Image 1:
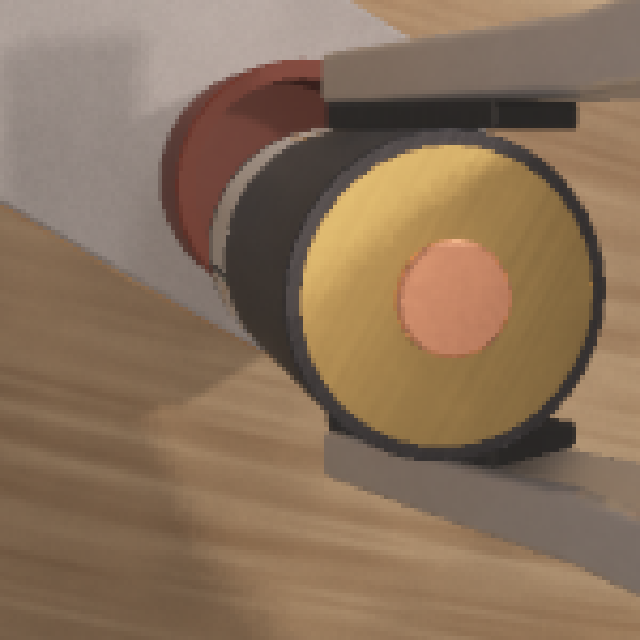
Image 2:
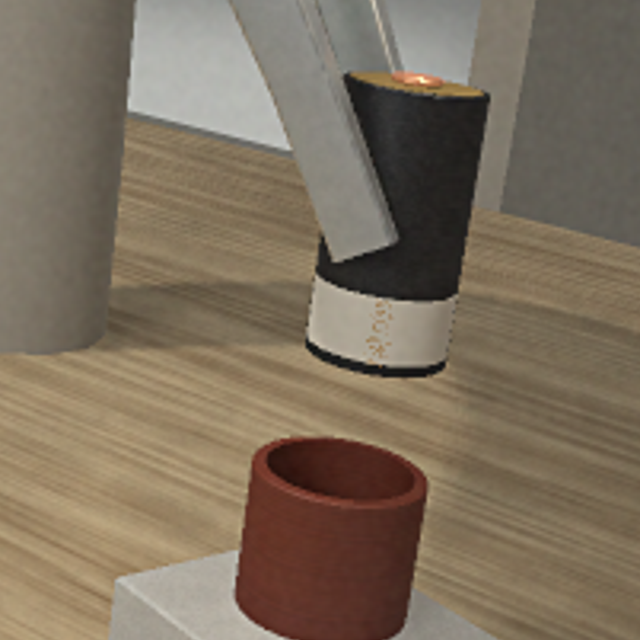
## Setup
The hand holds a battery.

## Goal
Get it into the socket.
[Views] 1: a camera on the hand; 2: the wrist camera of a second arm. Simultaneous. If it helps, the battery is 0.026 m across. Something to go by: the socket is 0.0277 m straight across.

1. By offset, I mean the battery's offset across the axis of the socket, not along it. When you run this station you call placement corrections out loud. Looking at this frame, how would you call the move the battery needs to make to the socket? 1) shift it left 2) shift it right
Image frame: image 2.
1

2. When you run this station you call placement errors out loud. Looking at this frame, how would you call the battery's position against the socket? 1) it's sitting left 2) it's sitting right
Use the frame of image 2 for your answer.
2

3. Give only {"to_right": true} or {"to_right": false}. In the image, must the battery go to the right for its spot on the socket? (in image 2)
{"to_right": false}

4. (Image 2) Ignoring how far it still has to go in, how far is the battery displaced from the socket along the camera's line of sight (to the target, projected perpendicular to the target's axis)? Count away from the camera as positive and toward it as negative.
+5.3 mm
